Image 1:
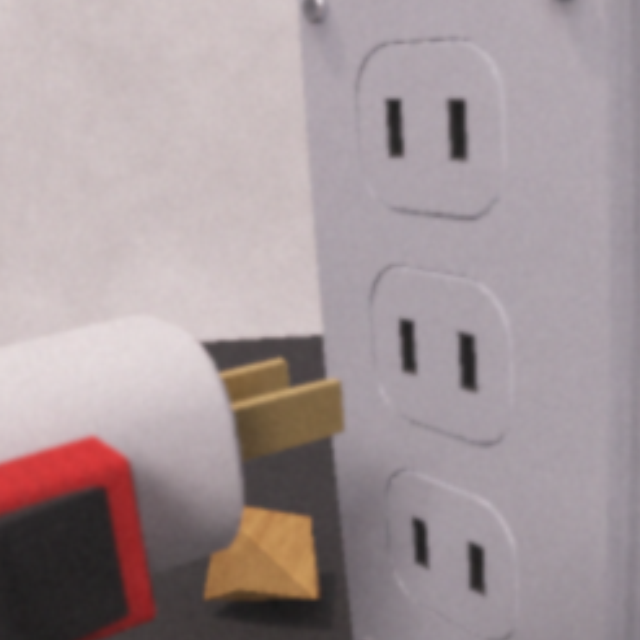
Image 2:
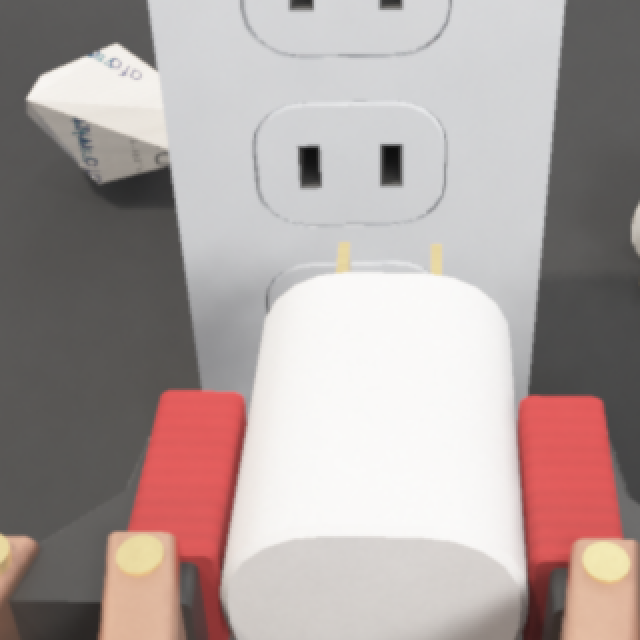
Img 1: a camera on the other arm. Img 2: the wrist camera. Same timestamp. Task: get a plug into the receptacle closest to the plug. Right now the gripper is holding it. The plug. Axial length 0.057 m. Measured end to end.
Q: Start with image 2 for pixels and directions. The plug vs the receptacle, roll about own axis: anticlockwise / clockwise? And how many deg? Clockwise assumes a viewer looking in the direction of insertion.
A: 0°

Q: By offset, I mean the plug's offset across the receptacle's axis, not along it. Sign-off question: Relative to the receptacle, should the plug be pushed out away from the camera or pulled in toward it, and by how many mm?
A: Out away from the camera, 1.8 mm

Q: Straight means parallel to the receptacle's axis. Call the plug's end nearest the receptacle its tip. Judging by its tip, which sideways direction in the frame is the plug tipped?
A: Right

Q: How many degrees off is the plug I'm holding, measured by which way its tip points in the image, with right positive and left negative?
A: 3°

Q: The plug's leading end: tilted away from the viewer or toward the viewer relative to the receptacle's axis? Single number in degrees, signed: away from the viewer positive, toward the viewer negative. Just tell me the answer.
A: 1

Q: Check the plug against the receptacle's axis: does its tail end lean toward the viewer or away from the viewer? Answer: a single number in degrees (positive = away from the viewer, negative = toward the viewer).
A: -1

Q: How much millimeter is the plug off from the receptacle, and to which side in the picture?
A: 5.5 mm to the right
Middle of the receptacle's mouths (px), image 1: [436, 354]
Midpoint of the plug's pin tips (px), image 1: [313, 393]
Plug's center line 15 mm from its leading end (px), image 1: [203, 422]
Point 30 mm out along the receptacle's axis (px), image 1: [254, 409]
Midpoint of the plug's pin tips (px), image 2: [390, 259]
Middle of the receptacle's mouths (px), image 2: [350, 166]
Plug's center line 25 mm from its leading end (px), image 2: [384, 387]
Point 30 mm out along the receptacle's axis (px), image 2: [351, 295]
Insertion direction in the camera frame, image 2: [-0.05, -0.61, 0.79]
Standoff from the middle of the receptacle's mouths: 24.7 mm
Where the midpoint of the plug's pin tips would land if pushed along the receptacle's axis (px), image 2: [385, 156]
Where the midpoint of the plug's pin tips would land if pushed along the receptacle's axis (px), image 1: [462, 348]

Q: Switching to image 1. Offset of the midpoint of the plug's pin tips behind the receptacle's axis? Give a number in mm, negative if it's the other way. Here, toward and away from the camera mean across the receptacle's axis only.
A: -5.8

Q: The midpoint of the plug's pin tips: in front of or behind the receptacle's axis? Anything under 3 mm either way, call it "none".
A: In front
